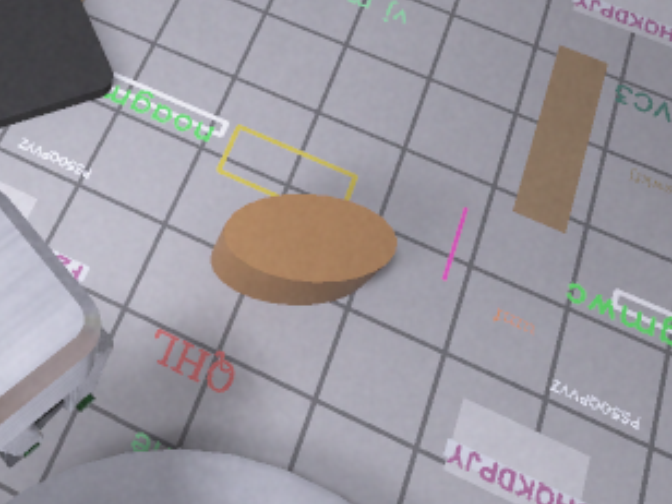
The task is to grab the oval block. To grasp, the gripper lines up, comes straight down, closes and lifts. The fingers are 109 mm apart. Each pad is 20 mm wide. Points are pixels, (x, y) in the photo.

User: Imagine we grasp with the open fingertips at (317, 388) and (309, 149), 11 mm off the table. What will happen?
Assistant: It's held firmly, and lifts cleanly.
